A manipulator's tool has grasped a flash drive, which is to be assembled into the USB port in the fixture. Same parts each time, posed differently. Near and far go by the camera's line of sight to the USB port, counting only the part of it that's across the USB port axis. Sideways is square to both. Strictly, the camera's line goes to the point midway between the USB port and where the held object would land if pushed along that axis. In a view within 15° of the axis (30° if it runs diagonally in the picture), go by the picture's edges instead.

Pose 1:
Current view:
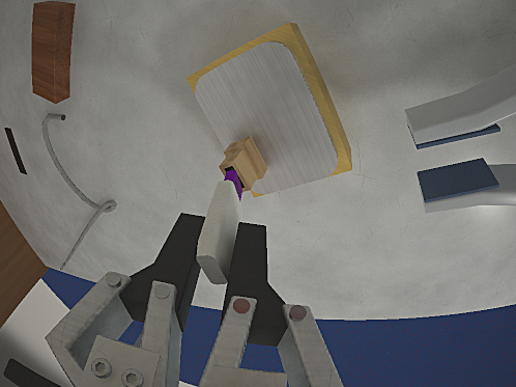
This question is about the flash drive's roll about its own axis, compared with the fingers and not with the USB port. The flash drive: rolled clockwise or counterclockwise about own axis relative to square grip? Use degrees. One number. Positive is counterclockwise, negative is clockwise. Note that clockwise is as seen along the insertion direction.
20

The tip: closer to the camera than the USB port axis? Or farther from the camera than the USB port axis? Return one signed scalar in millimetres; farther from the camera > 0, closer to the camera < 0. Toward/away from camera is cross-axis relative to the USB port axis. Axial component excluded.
-1

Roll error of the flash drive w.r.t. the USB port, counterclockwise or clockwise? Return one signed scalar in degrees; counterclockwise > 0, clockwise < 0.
-15

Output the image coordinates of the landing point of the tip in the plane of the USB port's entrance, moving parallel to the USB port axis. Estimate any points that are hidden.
(237,177)

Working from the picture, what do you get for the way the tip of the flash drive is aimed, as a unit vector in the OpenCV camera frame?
[0.09, -0.60, 0.79]

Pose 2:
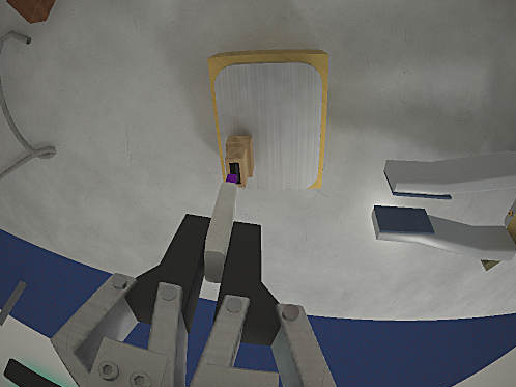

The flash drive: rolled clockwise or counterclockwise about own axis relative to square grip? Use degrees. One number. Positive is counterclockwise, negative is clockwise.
0

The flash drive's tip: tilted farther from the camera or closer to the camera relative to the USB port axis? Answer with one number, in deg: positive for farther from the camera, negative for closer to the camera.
3

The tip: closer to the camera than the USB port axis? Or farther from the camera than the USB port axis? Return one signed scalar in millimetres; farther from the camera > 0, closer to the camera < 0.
0

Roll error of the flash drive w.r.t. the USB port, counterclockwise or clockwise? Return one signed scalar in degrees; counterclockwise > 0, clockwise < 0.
-10

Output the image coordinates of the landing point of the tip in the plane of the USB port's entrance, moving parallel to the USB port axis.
(235,173)

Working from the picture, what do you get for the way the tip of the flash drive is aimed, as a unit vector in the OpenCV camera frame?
[0.04, -0.54, 0.84]

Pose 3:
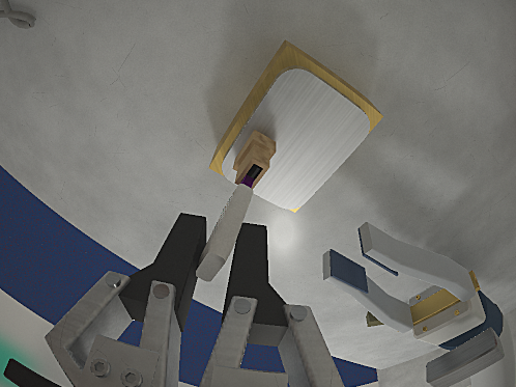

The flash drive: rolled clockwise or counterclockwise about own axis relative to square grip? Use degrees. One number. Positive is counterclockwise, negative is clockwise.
-22

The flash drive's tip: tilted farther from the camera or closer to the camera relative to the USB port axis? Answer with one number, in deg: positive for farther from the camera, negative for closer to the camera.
3

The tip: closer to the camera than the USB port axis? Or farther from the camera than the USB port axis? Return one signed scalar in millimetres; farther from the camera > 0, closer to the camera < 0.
5

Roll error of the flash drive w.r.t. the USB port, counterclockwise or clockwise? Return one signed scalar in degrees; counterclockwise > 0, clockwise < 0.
3

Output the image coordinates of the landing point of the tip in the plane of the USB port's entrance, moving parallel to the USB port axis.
(245,183)

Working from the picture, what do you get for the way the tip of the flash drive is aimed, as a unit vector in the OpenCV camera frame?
[0.19, -0.54, 0.82]

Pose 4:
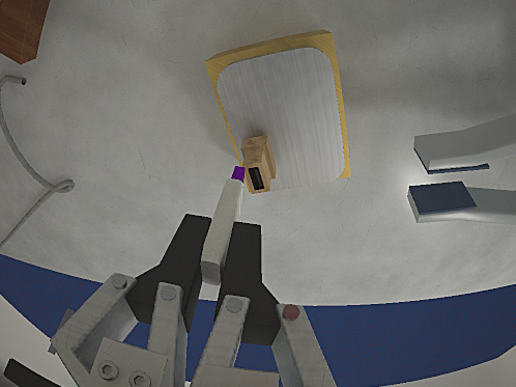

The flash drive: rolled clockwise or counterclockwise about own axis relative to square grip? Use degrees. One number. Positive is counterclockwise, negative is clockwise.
0

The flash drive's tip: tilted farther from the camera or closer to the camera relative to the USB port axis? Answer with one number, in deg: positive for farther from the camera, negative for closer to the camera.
-6

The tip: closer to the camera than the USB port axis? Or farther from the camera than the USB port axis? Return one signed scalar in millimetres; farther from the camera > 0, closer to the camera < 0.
-1

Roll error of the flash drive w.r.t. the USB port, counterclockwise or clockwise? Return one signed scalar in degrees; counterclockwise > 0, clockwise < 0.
-21

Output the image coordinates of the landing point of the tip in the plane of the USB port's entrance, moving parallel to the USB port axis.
(240,173)

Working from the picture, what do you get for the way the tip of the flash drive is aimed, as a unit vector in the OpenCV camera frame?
[0.15, -0.67, 0.73]

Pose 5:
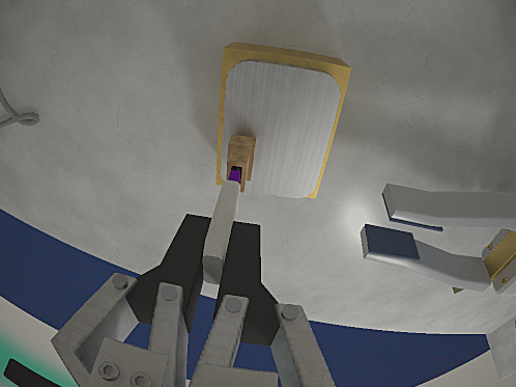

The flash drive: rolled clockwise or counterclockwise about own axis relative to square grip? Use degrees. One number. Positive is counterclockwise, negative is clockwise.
0

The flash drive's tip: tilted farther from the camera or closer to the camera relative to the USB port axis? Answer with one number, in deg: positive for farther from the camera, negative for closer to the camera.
0

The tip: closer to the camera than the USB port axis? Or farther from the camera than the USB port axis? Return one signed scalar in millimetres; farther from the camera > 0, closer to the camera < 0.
0

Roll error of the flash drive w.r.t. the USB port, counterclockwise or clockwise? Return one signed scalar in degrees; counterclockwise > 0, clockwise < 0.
0

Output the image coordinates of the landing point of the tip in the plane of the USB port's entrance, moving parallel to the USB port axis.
(235,177)

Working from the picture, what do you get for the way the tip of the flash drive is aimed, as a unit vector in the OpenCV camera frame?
[0.09, -0.60, 0.79]

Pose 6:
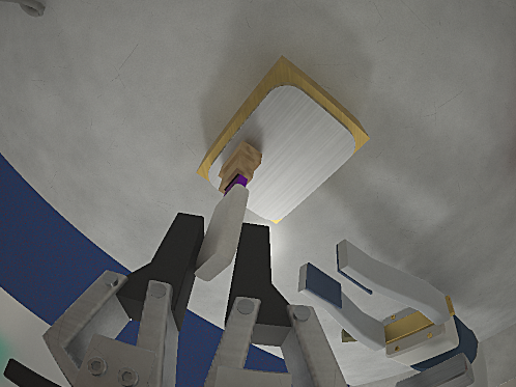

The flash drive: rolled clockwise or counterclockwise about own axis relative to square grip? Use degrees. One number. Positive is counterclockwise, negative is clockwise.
-31

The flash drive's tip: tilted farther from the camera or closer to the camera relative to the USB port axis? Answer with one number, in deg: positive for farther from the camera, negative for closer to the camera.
2

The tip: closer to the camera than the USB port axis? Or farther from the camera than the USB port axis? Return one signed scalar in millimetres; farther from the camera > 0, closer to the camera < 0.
-2

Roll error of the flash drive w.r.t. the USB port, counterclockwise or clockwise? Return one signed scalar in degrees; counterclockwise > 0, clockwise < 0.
-1

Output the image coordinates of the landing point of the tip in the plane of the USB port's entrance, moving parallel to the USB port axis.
(237,182)

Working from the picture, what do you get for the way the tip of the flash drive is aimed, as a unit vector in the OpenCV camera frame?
[0.10, -0.55, 0.83]
